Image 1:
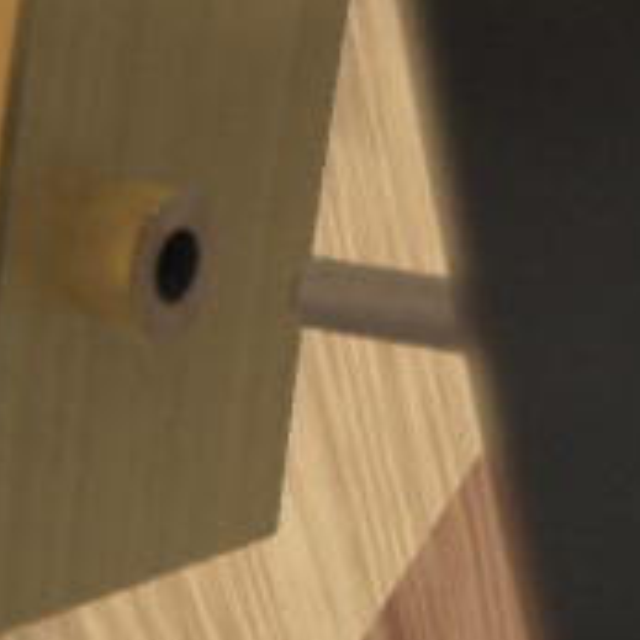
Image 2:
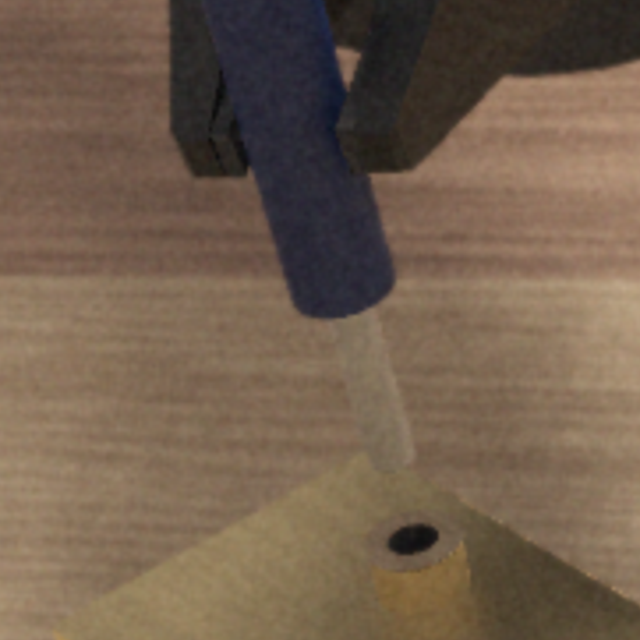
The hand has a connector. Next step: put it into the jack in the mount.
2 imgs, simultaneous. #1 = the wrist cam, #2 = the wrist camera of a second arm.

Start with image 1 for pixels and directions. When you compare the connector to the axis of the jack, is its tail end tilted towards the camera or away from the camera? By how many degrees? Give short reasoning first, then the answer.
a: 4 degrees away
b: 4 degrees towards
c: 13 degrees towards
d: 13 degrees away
If it were straight, the connector would be seen about 61° from end-on
It's seen about 65° from end-on
Its tail end leans 65 - 61 = 4° away from the camera, so its tip points towards the camera
Answer: a
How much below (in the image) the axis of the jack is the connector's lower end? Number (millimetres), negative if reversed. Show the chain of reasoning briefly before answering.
Tip at (302, 290), jack at (176, 266)
Gap along the axis ≈ 8.2 mm
Pushed straight in, it lands at (180, 260)
Its miss has a component of 6.9 px up in the image
Scale that way ≈ 17.72 px/mm
Offset = 6.9 / 17.72 = 0.4 mm
Answer: -0.4
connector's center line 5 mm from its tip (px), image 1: (384, 304)
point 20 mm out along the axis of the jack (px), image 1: (490, 344)
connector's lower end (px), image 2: (393, 462)
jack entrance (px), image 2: (413, 539)
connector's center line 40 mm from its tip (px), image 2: (274, 46)
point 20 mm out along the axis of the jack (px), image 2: (366, 337)
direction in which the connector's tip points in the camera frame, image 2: [0.21, 0.76, 0.62]
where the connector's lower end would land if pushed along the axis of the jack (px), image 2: (411, 543)
